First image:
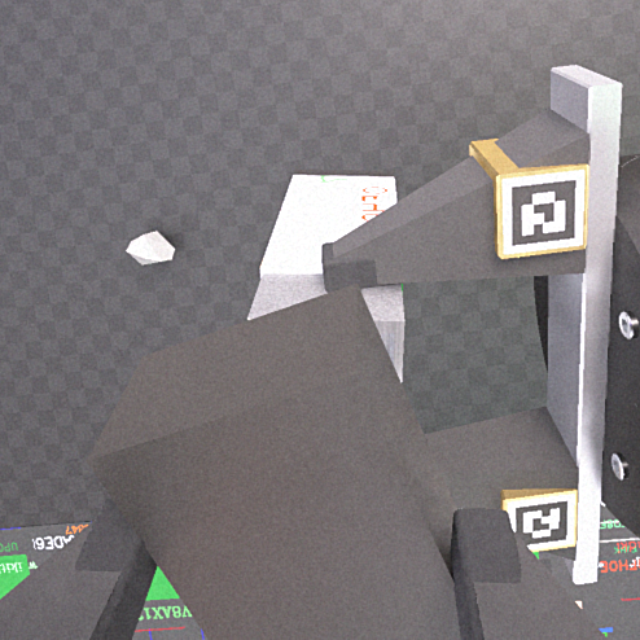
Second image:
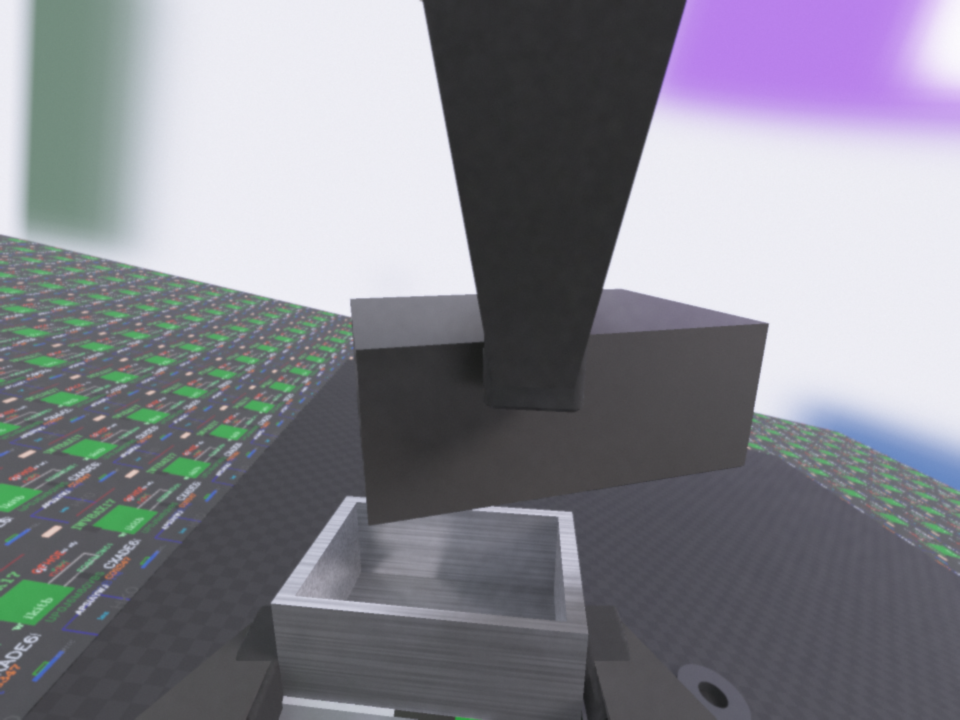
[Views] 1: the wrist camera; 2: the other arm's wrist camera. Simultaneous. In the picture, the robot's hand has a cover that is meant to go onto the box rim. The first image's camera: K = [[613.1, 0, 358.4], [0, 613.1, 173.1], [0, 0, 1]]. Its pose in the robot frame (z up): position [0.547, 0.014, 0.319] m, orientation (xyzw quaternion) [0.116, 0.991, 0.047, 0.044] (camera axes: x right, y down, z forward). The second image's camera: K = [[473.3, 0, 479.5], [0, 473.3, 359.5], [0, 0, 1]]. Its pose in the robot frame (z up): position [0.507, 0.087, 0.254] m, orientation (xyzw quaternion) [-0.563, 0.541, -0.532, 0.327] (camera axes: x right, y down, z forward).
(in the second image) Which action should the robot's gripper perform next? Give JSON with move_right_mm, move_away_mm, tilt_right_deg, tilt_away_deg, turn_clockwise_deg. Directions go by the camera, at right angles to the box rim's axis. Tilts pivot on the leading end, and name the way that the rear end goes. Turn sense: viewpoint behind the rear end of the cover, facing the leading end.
{"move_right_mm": -13.5, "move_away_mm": 1.1, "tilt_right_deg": 0, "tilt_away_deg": 1, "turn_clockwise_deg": 22}

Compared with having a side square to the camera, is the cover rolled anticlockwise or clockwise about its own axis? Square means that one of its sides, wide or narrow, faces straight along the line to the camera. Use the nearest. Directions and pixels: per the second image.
anticlockwise

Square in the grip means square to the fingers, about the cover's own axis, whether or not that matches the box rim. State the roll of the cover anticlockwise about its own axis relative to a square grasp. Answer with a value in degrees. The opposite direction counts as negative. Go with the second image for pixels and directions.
22
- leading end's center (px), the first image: (315, 448)
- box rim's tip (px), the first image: (326, 419)
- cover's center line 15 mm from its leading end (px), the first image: (307, 532)
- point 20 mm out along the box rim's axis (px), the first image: (318, 503)
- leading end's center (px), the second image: (527, 436)
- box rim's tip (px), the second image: (443, 551)
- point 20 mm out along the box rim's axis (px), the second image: (441, 443)
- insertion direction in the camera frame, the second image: [-0.01, 0.96, 0.26]
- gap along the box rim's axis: 21.9 mm
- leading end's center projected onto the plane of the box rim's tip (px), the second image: (522, 556)
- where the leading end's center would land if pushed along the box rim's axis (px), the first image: (324, 361)
